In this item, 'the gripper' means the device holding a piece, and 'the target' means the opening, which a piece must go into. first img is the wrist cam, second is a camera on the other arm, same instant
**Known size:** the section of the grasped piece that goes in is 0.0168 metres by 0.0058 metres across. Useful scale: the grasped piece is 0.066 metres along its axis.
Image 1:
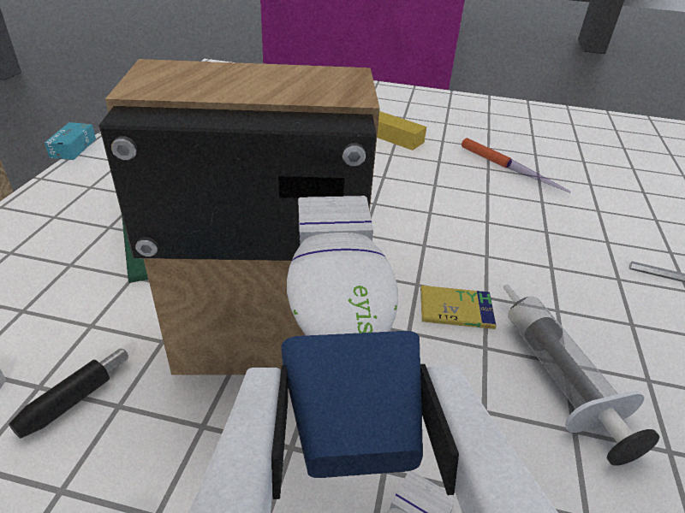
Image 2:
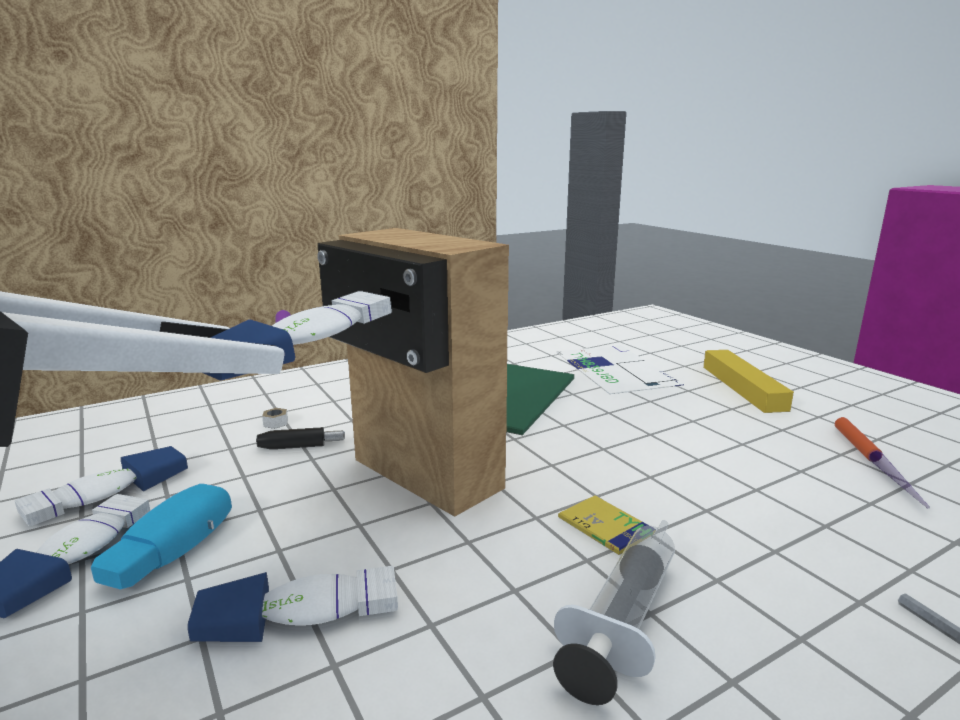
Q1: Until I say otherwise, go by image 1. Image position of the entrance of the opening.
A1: [311, 187]
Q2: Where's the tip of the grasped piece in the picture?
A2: [332, 205]
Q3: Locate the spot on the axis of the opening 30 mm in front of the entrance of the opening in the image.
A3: [310, 256]
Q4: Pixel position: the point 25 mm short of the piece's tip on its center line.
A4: [341, 277]
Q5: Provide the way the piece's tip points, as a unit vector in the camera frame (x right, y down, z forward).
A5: [-0.09, -0.69, 0.72]
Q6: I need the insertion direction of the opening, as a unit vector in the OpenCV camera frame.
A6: [-0.04, -0.62, 0.78]
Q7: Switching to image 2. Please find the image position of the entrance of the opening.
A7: [394, 299]
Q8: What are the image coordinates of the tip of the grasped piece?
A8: [376, 301]
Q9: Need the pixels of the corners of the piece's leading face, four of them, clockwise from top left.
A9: [360, 291], [389, 297], [391, 311], [363, 305]
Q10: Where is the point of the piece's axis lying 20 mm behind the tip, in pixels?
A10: [331, 317]
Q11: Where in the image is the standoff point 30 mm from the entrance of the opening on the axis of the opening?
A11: [327, 314]
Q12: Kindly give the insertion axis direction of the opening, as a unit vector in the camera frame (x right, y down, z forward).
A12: [0.70, -0.24, 0.67]
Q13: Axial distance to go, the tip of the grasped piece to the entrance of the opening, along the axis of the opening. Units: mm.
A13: 12.7 mm
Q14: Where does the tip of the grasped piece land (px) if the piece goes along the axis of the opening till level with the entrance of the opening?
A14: [403, 295]
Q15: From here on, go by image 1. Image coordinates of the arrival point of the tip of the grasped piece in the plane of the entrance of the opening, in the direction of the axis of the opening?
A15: [331, 179]
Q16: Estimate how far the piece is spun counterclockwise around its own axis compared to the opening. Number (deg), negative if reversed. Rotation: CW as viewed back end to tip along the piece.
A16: 1
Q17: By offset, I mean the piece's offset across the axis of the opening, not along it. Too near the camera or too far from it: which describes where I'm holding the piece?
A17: Too near the camera.
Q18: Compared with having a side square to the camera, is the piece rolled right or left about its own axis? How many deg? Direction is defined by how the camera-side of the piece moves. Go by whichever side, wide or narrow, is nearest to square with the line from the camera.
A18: 7° right
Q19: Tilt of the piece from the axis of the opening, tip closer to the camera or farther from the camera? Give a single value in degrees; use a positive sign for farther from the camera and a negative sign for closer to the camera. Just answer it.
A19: -5
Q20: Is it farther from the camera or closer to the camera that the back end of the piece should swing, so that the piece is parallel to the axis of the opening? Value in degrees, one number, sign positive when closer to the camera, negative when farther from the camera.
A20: 5
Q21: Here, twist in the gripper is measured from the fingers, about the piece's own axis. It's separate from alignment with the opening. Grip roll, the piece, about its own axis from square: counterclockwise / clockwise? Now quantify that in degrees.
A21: 0°
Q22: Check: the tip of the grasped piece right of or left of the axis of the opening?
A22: Right
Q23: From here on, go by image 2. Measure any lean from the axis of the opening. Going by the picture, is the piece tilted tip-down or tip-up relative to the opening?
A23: tip-up
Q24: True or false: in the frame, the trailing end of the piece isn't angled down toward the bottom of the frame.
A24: False
